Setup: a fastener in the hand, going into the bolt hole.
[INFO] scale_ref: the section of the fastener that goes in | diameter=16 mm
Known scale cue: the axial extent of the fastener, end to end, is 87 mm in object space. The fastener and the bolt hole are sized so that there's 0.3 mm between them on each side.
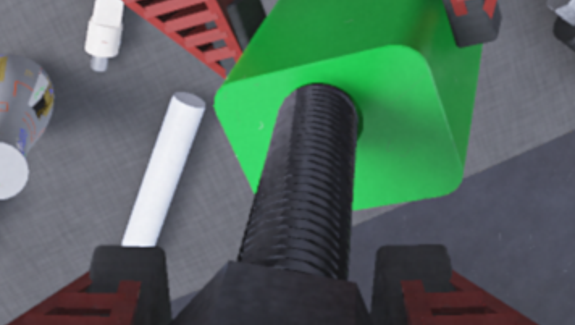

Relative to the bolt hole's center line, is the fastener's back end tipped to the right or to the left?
right
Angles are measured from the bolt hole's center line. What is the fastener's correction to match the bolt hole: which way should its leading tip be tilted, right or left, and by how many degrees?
Right, 5.5 degrees
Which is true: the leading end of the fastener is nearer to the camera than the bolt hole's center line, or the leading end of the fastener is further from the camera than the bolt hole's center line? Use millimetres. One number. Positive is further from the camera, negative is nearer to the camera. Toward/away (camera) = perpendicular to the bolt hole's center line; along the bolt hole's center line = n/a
-1.8
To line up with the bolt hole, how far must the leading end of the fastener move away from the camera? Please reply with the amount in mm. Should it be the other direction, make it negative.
1.8
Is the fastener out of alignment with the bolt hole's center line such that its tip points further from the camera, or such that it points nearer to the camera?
further
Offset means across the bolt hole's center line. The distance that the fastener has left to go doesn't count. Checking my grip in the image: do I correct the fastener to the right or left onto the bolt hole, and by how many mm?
Right, 0.8 mm
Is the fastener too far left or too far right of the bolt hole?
left
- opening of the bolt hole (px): (322, 118)
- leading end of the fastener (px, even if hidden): (317, 120)
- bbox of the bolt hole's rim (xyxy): [282, 82, 363, 153]
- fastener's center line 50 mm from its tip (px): (294, 257)
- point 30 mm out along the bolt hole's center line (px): (283, 210)
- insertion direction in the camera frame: [0.25, -0.54, 0.80]
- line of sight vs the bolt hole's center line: 34.4°
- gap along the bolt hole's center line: 3.7 mm
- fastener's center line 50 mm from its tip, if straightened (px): (240, 296)
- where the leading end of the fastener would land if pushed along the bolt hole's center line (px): (322, 110)
